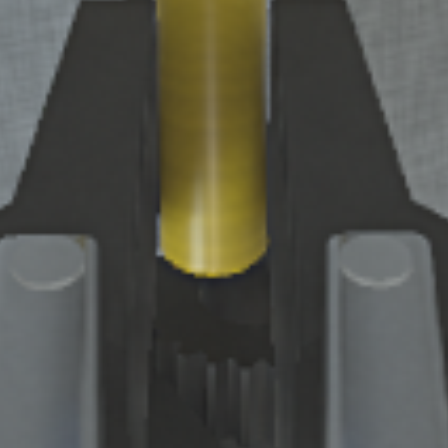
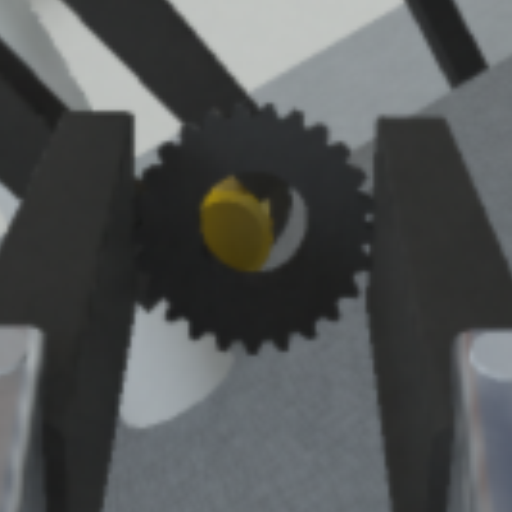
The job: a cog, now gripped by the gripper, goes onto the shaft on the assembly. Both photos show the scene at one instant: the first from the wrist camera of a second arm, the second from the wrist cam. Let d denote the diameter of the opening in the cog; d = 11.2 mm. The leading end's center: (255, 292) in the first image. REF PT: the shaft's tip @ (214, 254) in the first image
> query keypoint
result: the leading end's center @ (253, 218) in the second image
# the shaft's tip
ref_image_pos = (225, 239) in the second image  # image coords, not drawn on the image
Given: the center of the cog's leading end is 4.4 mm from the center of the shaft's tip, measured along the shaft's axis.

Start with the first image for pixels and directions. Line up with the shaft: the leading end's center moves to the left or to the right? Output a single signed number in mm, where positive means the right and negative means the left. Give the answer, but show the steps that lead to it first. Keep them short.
Leading end at (255, 292), shaft at (214, 254)
Gap along the axis ≈ 4.4 mm
Pushed straight on, it lands at (255, 251)
Its miss has a component of 40.9 px to the right
Scale that way ≈ 10.12 px/mm
Offset = 40.9 / 10.12 = 4.0 mm
Answer: -4.0
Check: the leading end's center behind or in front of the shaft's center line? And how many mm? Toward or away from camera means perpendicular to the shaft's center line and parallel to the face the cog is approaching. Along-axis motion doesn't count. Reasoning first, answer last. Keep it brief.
Leading end at (255, 292), shaft at (214, 254)
Gap along the axis ≈ 4.4 mm
Pushed straight on, it lands at (255, 251)
Its miss has a component of 2.0 px away from the viewer
Scale that way ≈ 5.19 px/mm
Offset = 2.0 / 5.19 = 0.4 mm
Answer: 0.4 mm behind
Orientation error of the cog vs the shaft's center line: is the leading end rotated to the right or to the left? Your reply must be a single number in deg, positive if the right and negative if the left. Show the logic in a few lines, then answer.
Leading end at (255, 292)
10 mm back along its center line: (254, 381)
If it were straight, that would be at (256, 382)
The difference has a component of 2.2 px to the left
At about 9.86 px/mm, that's 2.2 / 9.86 = 0.2 mm
Its back end leans asin(0.2 / 10) = 1° that way, so its leading end points to the right
Answer: 1
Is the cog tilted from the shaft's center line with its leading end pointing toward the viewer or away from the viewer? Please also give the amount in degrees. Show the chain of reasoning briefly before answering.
Leading end at (255, 292)
10 mm back along its center line: (254, 381)
If it were straight, that would be at (256, 382)
The difference has a component of 1.4 px away from the viewer
At about 5.99 px/mm, that's 1.4 / 5.99 = 0.2 mm
Its back end leans asin(0.2 / 10) = 1° that way, so its leading end points toward the viewer
Answer: 1 deg toward
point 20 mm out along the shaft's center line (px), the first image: (217, 434)
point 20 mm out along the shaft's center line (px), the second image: (219, 260)
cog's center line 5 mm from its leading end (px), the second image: (253, 224)
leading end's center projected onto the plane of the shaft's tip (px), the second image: (253, 215)
